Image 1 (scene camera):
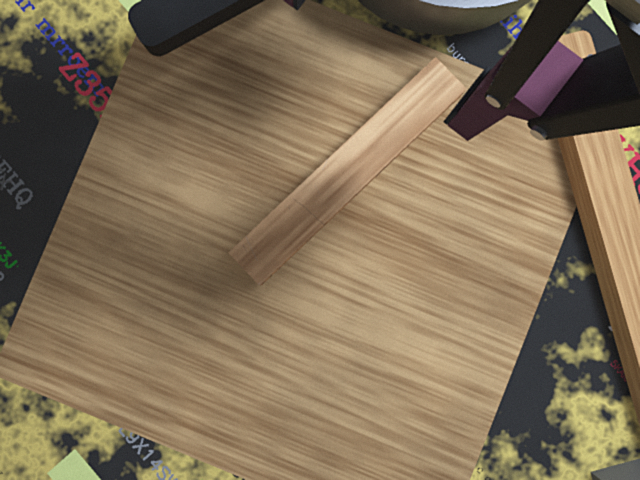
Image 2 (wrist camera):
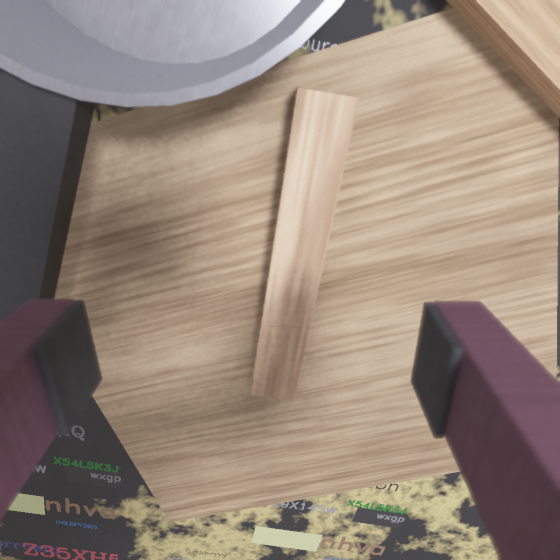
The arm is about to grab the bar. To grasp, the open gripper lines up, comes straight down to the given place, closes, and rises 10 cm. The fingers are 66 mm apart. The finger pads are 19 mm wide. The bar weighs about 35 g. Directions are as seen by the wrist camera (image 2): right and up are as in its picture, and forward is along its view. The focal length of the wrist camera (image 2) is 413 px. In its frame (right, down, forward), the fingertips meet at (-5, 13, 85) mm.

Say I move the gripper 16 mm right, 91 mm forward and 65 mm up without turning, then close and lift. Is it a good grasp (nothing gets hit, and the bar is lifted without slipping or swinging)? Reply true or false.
true

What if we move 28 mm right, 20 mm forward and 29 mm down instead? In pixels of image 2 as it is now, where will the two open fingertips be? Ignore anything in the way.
(239, 443) and (500, 445)

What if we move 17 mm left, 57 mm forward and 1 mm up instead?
(118, 312) and (310, 313)

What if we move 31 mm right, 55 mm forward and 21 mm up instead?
(260, 255) and (455, 255)

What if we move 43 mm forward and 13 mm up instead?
(157, 279) and (369, 280)

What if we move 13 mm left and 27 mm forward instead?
(89, 326) and (333, 327)

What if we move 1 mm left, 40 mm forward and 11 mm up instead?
(150, 286) and (368, 287)
